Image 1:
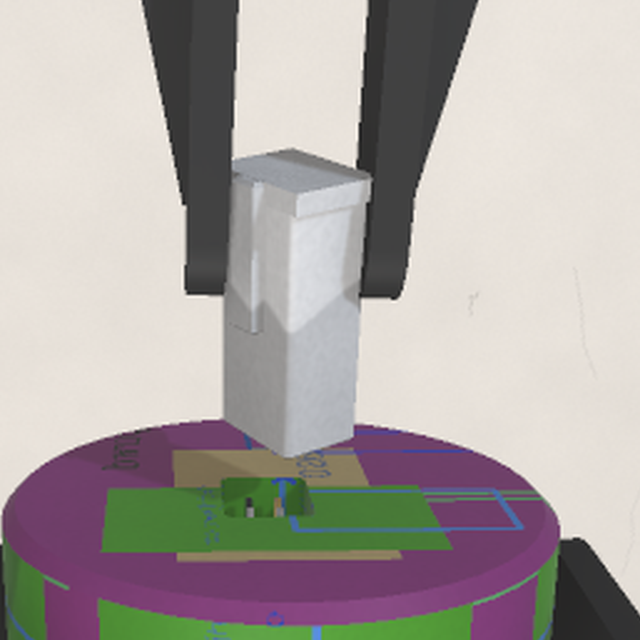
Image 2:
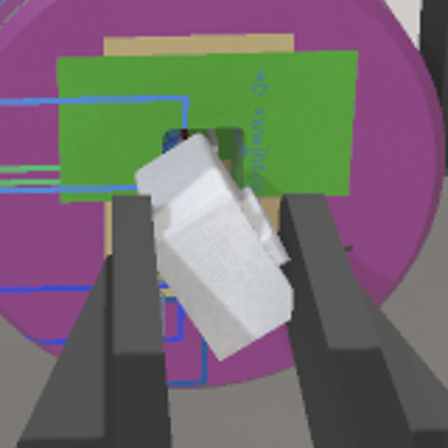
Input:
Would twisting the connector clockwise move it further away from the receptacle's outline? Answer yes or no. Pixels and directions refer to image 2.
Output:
No
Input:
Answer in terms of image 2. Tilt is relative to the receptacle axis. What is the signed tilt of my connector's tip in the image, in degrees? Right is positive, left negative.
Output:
-2°
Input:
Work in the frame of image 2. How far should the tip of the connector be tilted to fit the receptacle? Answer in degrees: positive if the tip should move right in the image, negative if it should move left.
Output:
+2°
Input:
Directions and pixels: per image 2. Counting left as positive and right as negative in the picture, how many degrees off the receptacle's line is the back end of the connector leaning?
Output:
-2°
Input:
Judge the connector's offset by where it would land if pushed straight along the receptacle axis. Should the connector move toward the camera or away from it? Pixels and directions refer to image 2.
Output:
away
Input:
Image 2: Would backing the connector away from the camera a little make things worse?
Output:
No
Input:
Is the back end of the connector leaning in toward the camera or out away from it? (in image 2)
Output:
toward
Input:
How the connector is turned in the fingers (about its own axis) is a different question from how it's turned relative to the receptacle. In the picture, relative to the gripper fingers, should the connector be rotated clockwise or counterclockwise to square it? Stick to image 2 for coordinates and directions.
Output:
It should be rotated clockwise.
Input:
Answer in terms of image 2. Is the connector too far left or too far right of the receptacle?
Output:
left
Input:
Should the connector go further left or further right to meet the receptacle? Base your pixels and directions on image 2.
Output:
right
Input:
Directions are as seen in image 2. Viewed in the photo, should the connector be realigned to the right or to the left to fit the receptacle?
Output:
Right
